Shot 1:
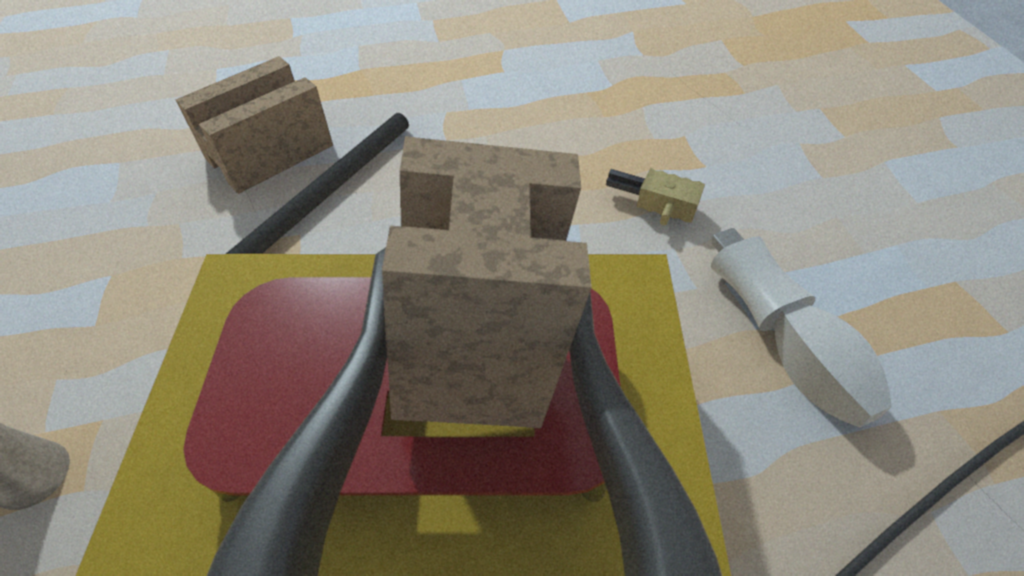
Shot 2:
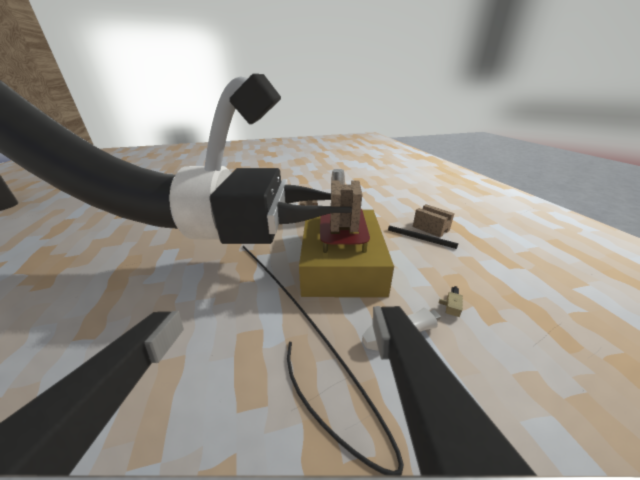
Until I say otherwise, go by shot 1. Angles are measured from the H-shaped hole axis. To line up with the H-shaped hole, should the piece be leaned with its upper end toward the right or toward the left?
Its upper end should be leaned toward the left.

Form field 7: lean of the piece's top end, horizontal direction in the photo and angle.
Right, 7°

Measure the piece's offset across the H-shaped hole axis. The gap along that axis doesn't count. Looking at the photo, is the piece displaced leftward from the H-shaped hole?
No

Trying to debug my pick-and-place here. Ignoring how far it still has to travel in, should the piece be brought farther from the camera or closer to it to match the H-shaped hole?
Farther
